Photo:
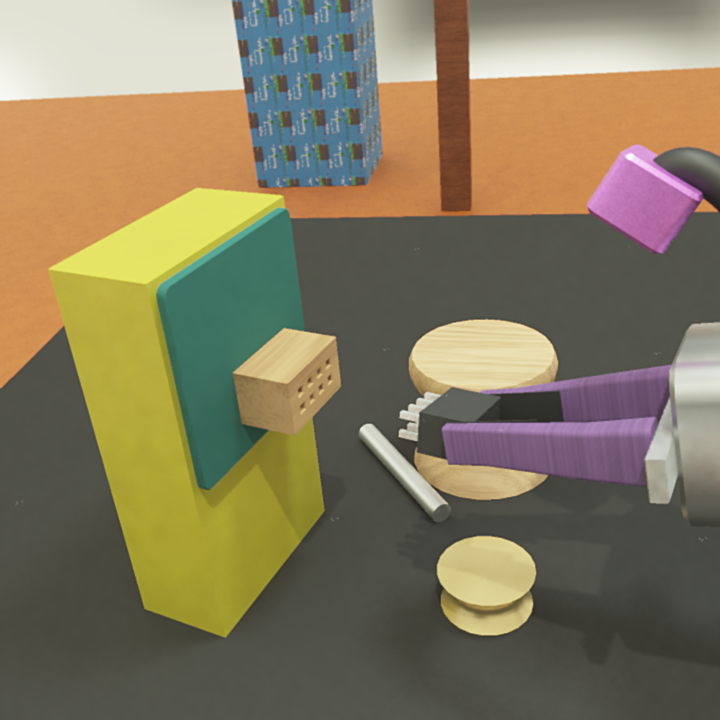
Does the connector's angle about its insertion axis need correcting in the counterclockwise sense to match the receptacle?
Yes.

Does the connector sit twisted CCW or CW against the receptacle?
It sits twisted 13° CW.

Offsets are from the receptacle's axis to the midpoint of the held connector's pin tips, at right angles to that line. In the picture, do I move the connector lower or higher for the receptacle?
Move it higher in the picture.

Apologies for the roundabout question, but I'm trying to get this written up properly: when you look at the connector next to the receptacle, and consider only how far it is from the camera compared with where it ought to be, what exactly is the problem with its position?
It's too far from the camera
